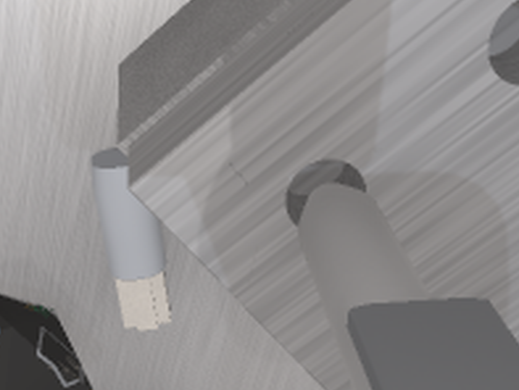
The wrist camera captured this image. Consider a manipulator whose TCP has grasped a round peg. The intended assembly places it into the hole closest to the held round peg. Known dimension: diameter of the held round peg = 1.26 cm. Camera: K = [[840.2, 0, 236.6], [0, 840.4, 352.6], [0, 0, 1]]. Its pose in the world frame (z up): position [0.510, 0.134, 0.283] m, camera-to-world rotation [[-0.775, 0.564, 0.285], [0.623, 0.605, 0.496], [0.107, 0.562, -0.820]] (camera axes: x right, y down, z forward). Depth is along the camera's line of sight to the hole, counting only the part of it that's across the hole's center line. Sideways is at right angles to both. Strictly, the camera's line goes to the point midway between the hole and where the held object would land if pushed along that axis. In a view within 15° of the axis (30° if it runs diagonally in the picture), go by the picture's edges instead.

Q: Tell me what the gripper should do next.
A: It's lined up and straight, so guide it straight in.

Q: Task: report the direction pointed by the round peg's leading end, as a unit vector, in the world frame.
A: [0.00, 0.00, -1.00]

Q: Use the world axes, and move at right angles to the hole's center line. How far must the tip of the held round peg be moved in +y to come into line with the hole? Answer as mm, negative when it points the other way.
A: -0.1

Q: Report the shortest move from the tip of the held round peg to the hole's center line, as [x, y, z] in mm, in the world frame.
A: [0.0, -0.1, 0.0]

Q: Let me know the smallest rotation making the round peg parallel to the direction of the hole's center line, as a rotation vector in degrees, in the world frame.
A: [0, 0, 0]

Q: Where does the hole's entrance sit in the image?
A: (326,198)

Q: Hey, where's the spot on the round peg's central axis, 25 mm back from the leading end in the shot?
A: (367,286)

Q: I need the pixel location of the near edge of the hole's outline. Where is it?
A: (309,164)

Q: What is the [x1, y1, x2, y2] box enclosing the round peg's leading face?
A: [305, 182, 354, 227]

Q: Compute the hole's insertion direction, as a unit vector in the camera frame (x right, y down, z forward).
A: [-0.11, -0.56, 0.82]

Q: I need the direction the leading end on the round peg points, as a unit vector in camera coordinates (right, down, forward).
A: [-0.11, -0.56, 0.82]

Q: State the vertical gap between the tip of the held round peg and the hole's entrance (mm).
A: 2.7 mm

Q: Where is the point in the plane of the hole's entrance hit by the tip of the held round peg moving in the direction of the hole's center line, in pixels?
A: (326,198)

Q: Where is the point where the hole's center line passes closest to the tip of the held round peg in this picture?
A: (329,205)
